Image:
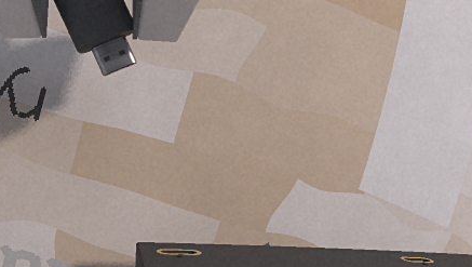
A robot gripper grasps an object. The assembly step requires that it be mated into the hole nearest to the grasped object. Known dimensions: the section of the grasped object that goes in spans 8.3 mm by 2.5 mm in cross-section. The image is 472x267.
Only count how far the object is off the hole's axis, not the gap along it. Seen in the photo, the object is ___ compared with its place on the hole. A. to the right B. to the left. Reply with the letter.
B
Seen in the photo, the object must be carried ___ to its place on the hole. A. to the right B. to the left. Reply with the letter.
A
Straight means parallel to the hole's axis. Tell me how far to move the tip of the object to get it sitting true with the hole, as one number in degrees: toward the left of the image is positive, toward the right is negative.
23°
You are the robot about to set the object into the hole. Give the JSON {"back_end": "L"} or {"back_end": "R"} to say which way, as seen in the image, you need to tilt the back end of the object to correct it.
{"back_end": "R"}
